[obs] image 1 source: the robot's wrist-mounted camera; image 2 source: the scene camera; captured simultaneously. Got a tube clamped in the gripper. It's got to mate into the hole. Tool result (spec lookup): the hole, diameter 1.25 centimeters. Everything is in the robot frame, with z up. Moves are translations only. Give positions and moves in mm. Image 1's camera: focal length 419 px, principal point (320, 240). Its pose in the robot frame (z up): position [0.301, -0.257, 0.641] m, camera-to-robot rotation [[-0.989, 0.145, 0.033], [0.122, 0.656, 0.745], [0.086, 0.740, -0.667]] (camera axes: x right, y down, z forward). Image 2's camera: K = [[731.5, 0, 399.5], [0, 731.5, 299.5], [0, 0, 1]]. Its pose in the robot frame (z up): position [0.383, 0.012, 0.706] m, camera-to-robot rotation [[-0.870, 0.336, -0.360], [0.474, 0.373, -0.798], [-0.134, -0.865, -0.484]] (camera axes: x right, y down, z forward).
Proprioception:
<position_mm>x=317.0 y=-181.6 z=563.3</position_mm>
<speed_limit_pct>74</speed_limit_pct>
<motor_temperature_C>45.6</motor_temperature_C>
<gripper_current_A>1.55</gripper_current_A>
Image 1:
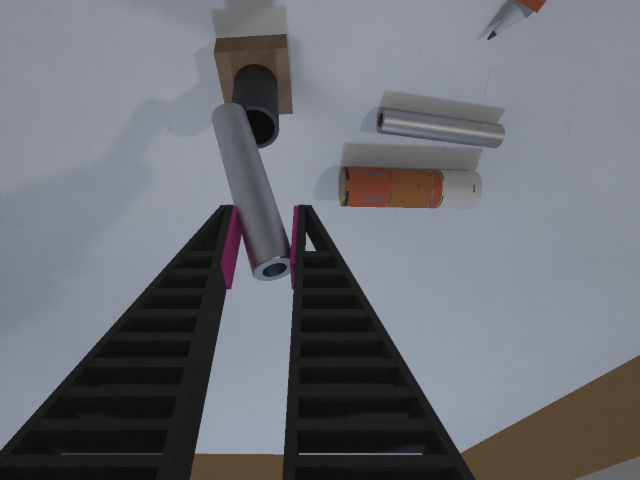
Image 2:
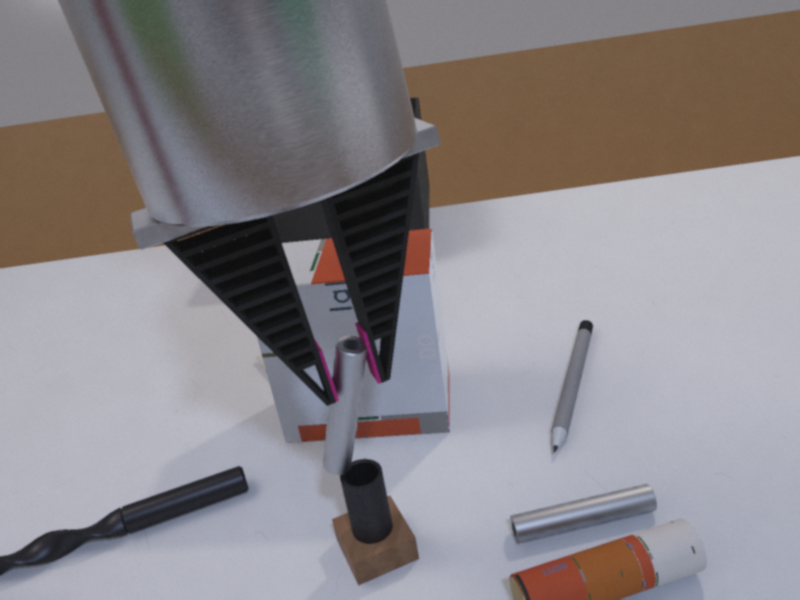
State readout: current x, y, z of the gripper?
x=317.0 y=-181.6 z=563.3
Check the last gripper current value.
1.55 A
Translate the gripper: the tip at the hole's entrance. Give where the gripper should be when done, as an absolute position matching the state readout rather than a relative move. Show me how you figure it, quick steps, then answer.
Now at x=317.0 y=-181.6 z=563.3
Move by x=-6.1 y=6.8 z=-2.7
x: 317.0 - 6.1 = 310.9
y: -181.6 + 6.8 = -174.8
z: 563.3 - 2.7 = 560.6
So: x=310.9 y=-174.8 z=560.6
